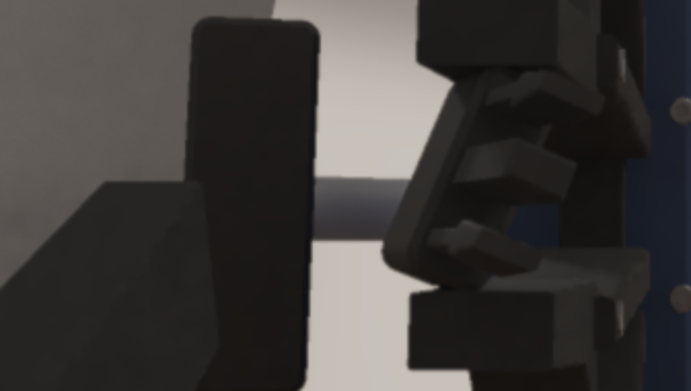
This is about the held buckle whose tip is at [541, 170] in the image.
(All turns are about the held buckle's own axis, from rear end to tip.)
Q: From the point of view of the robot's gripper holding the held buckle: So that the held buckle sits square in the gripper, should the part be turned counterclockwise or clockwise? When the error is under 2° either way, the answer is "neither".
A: Clockwise

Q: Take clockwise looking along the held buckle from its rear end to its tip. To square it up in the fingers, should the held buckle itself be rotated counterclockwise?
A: No
